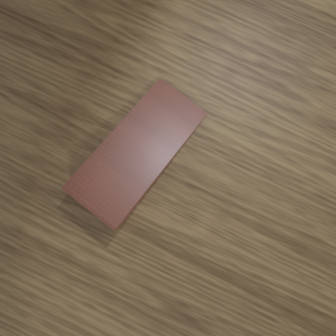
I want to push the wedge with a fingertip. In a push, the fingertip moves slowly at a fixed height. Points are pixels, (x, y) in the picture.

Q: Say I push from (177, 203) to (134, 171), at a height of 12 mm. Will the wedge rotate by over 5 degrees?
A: No
